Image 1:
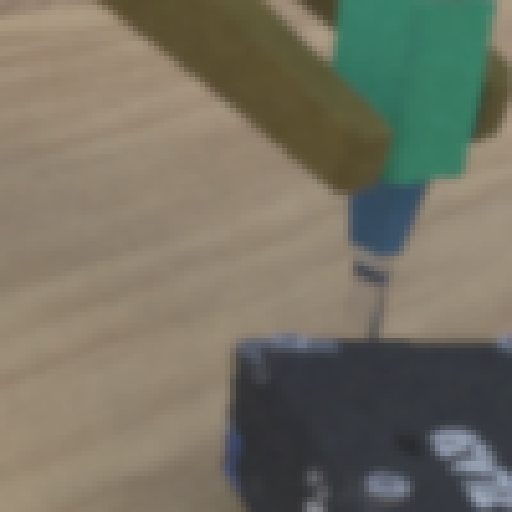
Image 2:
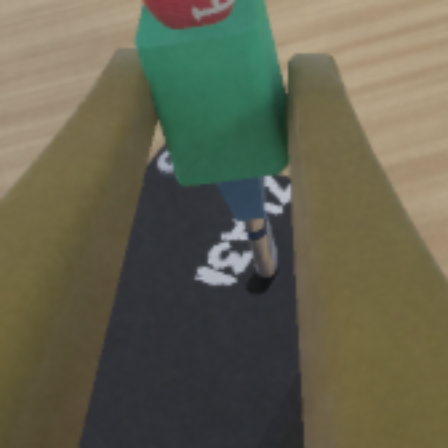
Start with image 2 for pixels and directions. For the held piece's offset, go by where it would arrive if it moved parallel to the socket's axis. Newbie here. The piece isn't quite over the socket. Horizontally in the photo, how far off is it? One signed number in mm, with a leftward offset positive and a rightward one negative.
-0.9 mm

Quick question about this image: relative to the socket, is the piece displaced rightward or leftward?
It's displaced rightward.

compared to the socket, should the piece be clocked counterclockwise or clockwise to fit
clockwise

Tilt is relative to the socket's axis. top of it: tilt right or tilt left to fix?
right

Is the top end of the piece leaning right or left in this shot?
Left.

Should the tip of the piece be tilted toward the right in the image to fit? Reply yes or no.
no

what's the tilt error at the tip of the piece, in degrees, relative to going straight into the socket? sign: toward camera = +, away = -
+2°

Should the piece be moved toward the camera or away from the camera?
away from the camera

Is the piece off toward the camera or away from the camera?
toward the camera

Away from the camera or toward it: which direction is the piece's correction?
Away from the camera.
